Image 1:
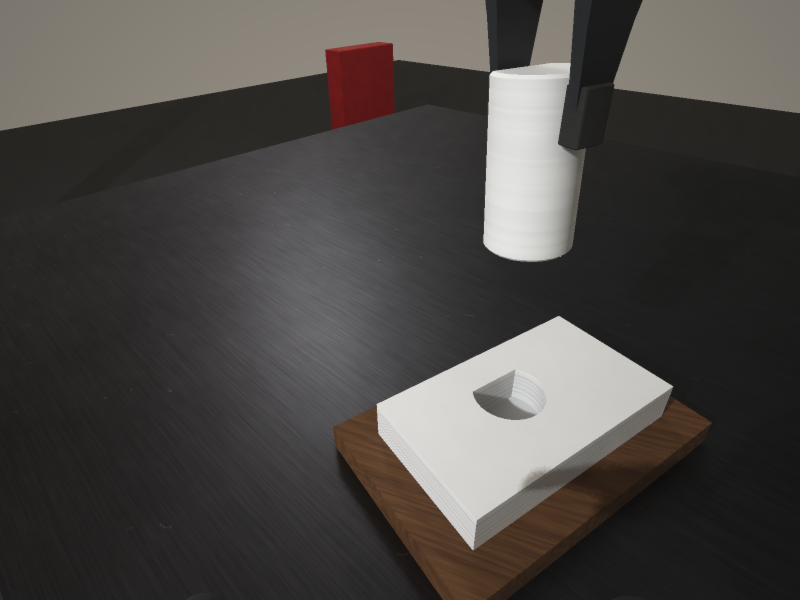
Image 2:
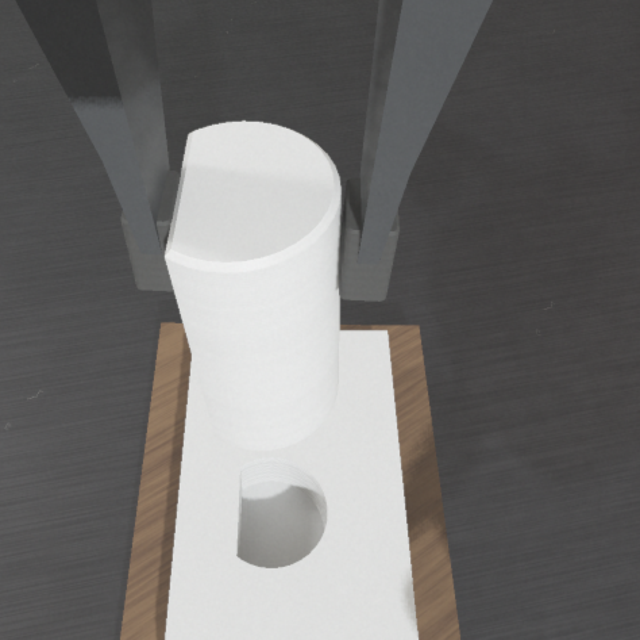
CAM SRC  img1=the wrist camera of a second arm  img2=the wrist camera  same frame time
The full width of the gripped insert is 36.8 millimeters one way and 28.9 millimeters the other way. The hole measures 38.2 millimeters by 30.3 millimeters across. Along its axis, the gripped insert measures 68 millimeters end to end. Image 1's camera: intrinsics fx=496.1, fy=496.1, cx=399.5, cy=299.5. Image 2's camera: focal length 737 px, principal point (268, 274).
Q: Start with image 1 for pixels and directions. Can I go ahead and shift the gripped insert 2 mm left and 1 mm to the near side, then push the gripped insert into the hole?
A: Not yet. That move goes the wrong way. Swing the gripped insert's top 3° right and 2° to the near side, pivoting on its tip. Twist it 3° counterclockwise, as seen from its top. Shift the gripped insert 2 mm right and 1 mm to the near side. Then push it straight in.
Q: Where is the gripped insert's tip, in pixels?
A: (526, 243)
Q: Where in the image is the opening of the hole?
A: (509, 392)
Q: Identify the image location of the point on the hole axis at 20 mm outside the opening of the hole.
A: (513, 363)
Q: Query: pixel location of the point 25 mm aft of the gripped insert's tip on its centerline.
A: (531, 186)
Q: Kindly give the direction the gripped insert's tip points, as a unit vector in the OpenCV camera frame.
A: [0.05, 0.86, 0.51]
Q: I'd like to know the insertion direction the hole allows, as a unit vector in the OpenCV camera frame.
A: [0.02, 0.83, 0.56]
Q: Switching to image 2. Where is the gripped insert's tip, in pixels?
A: (263, 383)
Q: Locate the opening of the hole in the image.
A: (271, 510)
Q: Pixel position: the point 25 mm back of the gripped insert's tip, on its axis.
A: (255, 326)
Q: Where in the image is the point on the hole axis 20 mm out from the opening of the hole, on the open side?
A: (271, 487)
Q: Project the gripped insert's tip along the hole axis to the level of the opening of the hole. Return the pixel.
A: (266, 512)
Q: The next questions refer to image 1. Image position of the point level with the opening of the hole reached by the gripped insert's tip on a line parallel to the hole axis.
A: (506, 390)
